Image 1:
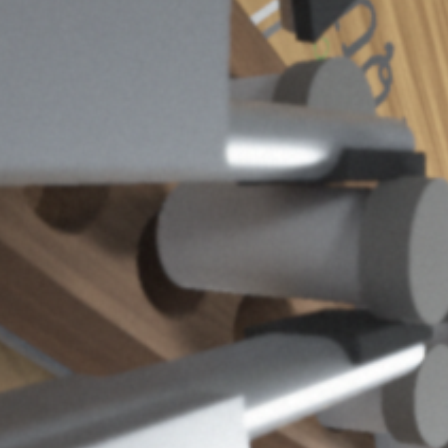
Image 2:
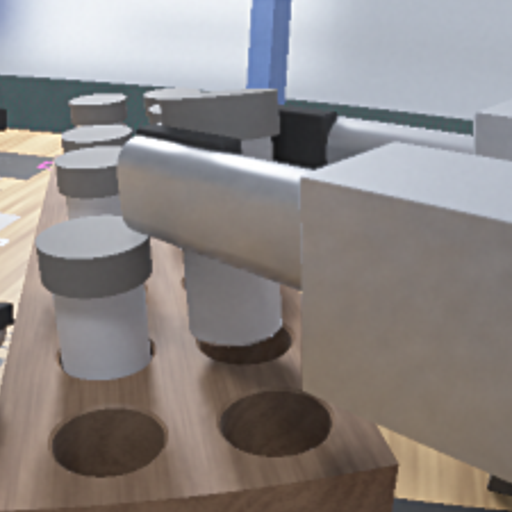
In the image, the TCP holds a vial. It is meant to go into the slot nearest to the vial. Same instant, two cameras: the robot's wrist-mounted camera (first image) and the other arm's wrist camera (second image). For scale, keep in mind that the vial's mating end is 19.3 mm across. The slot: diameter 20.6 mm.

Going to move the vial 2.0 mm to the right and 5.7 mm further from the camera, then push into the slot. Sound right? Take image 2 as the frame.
No. Tilt the vial's rear end 2 deg to the right and 8 deg nearer to the camera, pivoting on its leading end. Then make that move, and guide it straight in.
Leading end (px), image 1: [186, 232]
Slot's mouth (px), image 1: [178, 260]
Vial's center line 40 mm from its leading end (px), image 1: [385, 247]
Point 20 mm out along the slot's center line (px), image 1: [258, 262]
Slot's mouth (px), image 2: [245, 338]
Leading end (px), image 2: [235, 330]
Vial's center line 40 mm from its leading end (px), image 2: [221, 139]
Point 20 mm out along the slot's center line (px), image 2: [243, 255]
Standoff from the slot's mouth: 5.4 mm
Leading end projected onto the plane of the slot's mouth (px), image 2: [236, 352]
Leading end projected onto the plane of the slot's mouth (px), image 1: [166, 232]
